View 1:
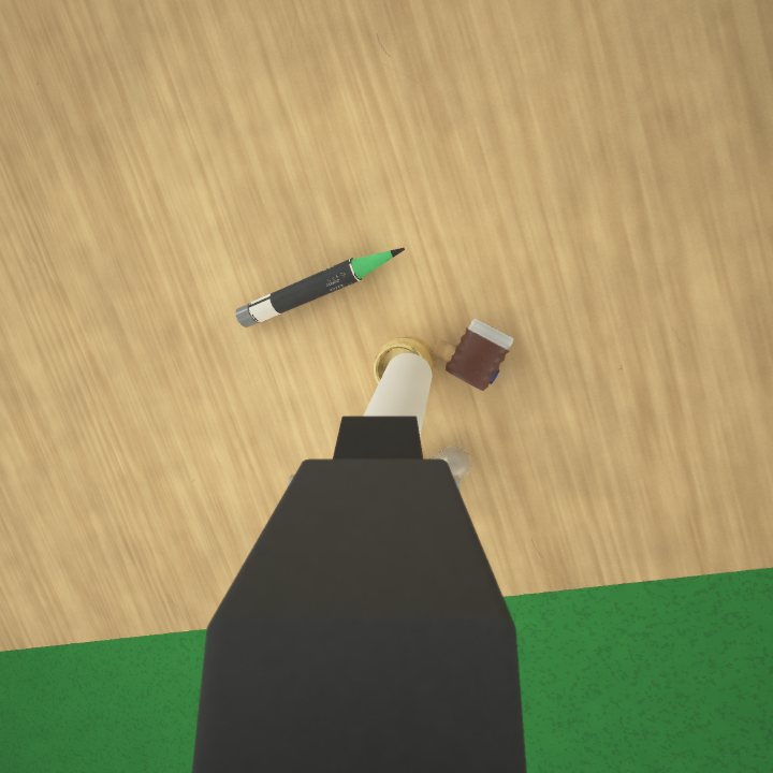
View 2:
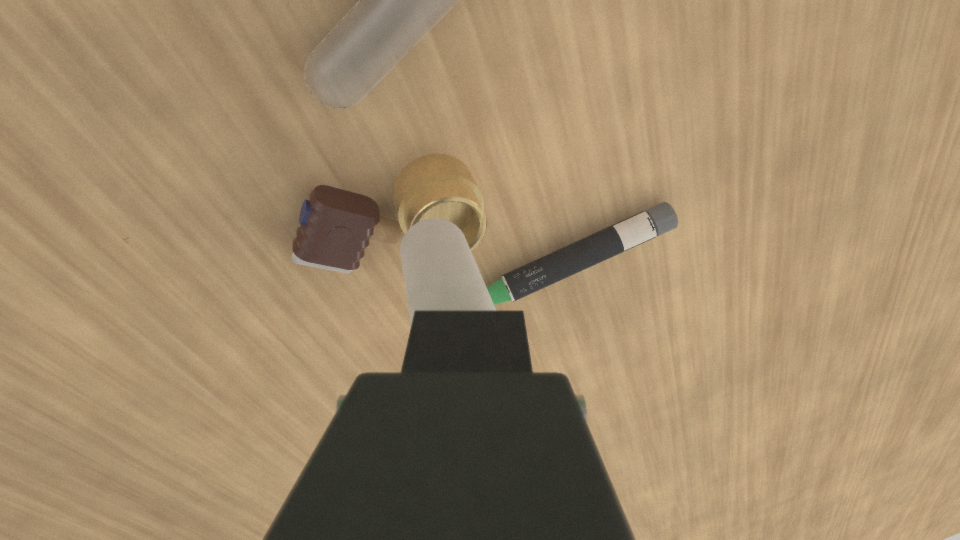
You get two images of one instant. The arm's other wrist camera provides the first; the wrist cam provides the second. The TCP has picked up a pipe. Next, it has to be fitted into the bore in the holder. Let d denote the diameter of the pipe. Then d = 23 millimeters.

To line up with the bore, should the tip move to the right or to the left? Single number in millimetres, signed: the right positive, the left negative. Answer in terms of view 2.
7
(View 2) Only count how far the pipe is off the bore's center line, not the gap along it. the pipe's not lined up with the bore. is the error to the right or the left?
to the left
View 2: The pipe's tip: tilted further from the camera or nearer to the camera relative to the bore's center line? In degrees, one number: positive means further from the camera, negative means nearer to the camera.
15
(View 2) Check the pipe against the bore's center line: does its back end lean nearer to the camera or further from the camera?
Nearer
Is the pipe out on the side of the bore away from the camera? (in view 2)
No
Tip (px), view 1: [408, 374]
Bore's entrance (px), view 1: [398, 370]
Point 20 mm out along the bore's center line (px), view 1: [389, 376]
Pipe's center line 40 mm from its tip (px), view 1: [395, 414]
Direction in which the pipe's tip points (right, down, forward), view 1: [0.19, -0.43, 0.88]
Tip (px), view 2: [433, 249]
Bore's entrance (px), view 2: [448, 230]
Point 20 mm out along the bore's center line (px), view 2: [462, 266]
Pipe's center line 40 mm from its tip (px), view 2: [450, 307]
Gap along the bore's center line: 10 mm
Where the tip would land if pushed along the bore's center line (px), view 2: [428, 233]
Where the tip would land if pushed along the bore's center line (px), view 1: [412, 371]
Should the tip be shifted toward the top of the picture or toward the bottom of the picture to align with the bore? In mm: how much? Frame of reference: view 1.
0 mm
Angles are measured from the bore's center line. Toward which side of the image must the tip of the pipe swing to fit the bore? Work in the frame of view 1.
Right
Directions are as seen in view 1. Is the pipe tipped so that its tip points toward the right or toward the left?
Its tip points toward the left.
